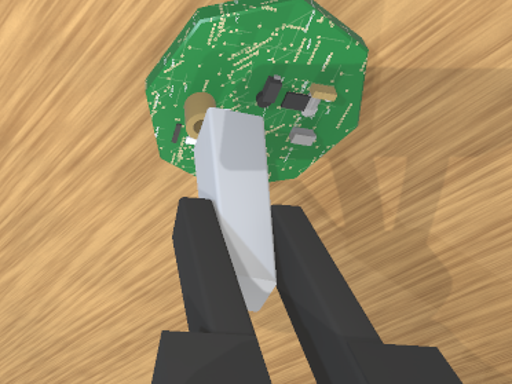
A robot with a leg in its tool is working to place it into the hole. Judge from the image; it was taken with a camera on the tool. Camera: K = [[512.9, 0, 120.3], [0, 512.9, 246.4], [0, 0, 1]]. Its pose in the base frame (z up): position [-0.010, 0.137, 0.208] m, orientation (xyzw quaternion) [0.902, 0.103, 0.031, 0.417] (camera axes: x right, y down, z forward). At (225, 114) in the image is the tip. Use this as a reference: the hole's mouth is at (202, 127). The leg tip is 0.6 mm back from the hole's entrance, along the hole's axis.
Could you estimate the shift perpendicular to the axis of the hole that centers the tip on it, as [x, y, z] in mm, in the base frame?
[-7.0, -8.6, 0.0]

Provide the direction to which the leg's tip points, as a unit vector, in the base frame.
[0.06, -0.01, -1.00]

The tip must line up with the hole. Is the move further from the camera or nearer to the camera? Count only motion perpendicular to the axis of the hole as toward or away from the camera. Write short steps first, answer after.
Tip at (225, 114), hole at (202, 127)
Gap along the axis ≈ 0.6 mm
Pushed straight in, it lands at (225, 113)
Its miss has a component of 8.9 px nearer to the camera
Scale that way ≈ 1.97 px/mm
Offset = 8.9 / 1.97 = 4.5 mm
So: further

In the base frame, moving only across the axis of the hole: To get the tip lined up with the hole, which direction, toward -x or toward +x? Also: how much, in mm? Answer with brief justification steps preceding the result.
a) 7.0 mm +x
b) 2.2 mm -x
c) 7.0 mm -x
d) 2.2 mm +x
Move to the right ≈ -10.1 mm, along [0.89, 0.45, 0.00]
Move further from the camera ≈ 4.5 mm, along [0.45, -0.89, 0.00]
x: -10.1 × 0.89 + 4.5 × 0.45 = -7.0 mm
So: c

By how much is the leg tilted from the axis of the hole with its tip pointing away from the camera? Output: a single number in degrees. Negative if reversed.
2

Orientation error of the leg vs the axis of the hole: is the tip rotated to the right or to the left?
right

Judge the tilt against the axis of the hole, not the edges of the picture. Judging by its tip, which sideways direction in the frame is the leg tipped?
Right

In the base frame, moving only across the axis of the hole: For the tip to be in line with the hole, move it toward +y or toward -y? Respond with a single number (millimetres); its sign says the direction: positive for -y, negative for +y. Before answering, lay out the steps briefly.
Move to the right ≈ -10.1 mm, along [0.89, 0.45, 0.00]
Move further from the camera ≈ 4.5 mm, along [0.45, -0.89, 0.00]
y: -10.1 × 0.45 + 4.5 × -0.89 = -8.6 mm
So: 8.6
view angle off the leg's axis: 34°
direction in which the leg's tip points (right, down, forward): [0.08, -0.74, 0.66]
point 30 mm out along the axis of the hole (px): (208, 174)
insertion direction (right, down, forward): [0.03, -0.76, 0.65]
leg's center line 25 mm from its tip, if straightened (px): (232, 153)
